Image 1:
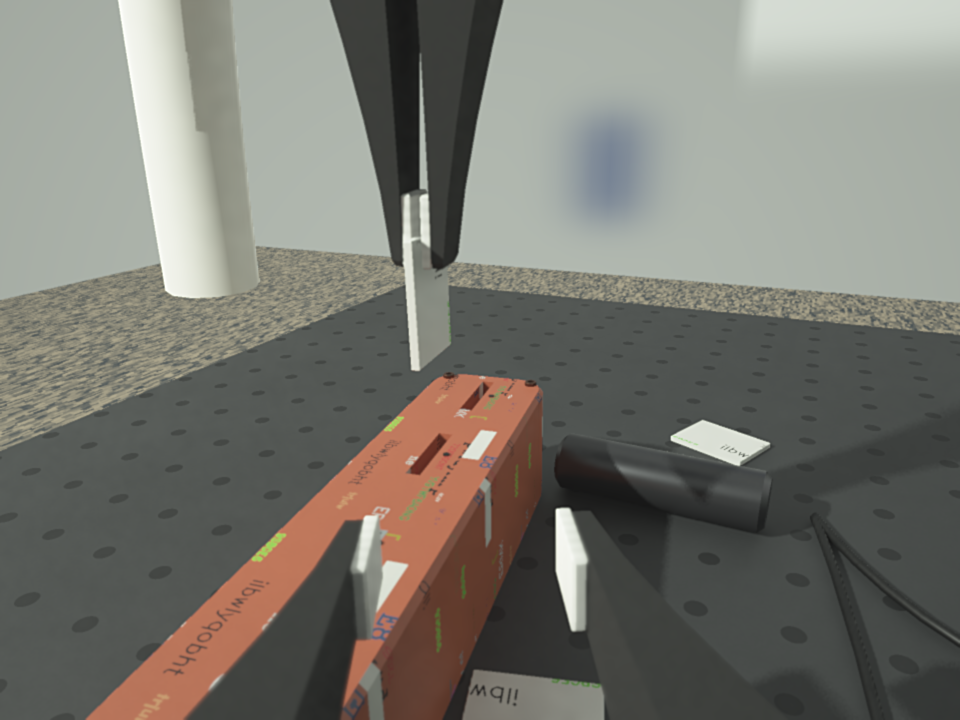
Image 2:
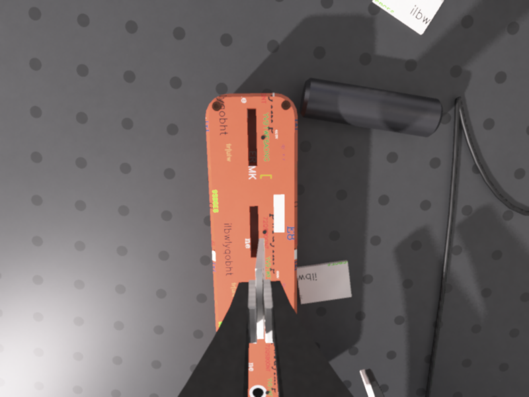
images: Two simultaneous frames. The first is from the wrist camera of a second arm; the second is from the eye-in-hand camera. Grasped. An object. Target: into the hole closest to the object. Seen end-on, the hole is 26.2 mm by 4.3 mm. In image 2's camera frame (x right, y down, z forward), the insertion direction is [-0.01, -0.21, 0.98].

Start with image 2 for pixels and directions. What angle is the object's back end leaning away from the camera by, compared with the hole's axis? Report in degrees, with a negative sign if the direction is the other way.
-1
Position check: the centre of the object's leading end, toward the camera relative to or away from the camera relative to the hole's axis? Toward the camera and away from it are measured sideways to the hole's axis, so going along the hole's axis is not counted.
Away
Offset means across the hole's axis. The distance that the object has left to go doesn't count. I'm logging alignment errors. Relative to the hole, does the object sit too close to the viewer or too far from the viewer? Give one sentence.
It sits too far from the viewer.
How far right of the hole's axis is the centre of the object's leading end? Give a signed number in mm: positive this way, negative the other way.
4.2
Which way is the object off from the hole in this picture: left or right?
right
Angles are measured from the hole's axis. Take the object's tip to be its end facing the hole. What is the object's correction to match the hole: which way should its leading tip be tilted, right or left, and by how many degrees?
Left, 2 degrees
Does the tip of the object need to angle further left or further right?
Further left
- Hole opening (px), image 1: (430,452)
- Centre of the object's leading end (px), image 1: (432,356)
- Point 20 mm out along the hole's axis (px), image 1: (427,388)
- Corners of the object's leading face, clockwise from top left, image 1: (411,370), (444,344), (451,344), (419,371)
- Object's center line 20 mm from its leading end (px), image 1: (428,282)
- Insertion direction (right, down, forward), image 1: [0.02, 0.94, 0.33]
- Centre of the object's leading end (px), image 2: (262,266)
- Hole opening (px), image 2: (254,232)
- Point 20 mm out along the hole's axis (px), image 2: (253,246)
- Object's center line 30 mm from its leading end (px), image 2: (259,301)
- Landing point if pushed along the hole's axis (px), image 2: (262,241)
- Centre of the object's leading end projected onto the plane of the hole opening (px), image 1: (436,462)
